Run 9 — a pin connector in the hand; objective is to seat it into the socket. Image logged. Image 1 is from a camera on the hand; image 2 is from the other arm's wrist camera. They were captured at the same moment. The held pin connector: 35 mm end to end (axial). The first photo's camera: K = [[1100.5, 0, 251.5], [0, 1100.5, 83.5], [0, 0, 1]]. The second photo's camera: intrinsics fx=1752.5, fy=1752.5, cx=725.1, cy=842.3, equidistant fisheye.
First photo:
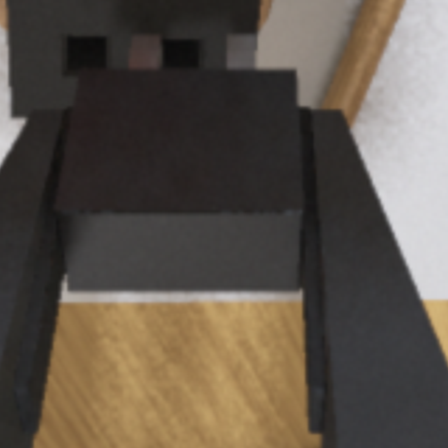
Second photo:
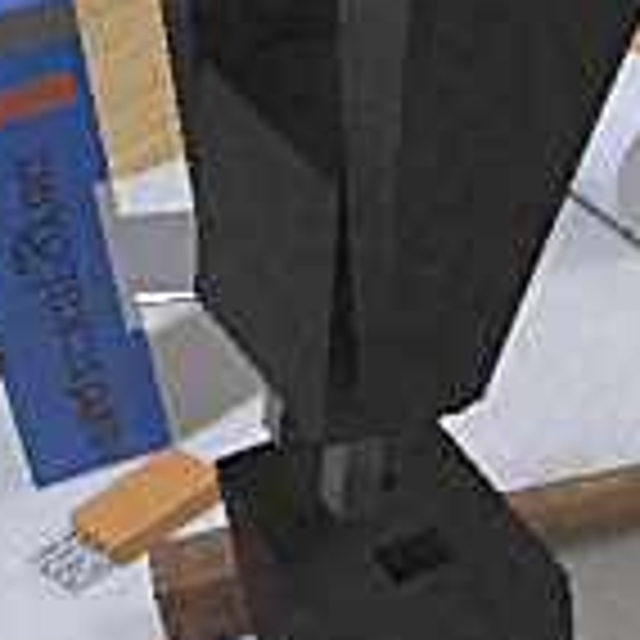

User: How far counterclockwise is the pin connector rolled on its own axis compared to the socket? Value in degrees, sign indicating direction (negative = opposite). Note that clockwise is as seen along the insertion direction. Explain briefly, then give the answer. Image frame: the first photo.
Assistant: Across its tip, its midline runs from (133, 46) to (255, 46)
Matched to the socket, that would run from (133, 42) to (255, 50)
So it's rolled about 5° counterclockwise
Answer: 5
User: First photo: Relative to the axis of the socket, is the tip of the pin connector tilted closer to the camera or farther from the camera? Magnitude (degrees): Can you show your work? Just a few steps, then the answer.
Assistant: If it were straight, the pin connector would be seen about 29° from end-on
It's seen about 39° from end-on
Its tail end leans 39 - 29 = 10° farther from the camera, so its tip points closer to the camera
Answer: 10° closer
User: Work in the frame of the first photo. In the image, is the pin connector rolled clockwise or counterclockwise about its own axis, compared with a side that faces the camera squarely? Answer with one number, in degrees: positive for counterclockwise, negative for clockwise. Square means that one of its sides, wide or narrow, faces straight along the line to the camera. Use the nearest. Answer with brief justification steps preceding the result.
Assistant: Across its tip, its midline runs from (133, 46) to (255, 46)
Square to the camera, that would run from (133, 42) to (255, 50)
So it's rolled about 5° counterclockwise
Answer: 5
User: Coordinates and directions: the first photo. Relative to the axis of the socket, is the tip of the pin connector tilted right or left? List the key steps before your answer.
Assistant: Tip at (194, 46)
30 mm back along its center line: (183, 222)
If it were straight, that would be at (206, 185)
The difference has a component of 23.7 px left
At about 9.49 px/mm, that's 23.7 / 9.49 = 2.5 mm
Its tail end leans asin(2.5 / 30) = 5° that way, so its tip points right
Answer: right
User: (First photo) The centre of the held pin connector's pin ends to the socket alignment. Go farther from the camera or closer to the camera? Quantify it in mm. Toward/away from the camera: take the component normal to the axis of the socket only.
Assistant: 1.9 mm farther
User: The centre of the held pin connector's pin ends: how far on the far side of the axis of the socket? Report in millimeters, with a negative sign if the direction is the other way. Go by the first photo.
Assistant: -1.9
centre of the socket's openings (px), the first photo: (133, 57)
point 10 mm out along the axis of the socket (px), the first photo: (133, 97)
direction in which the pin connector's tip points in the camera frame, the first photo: [0.00, -0.65, 0.76]
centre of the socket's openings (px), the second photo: (380, 513)
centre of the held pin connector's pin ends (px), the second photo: (318, 467)
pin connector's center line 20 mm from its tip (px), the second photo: (330, 267)
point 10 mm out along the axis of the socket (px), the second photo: (364, 417)
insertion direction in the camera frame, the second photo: [0.00, 0.65, 0.76]
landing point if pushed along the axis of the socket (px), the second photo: (320, 477)
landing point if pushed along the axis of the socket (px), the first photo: (194, 42)
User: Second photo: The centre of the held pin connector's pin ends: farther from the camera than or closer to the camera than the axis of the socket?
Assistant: farther
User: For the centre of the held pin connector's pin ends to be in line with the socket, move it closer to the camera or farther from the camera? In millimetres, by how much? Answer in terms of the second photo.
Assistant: 6.7 mm closer
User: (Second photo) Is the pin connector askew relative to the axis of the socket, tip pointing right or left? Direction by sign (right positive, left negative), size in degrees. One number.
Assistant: -11
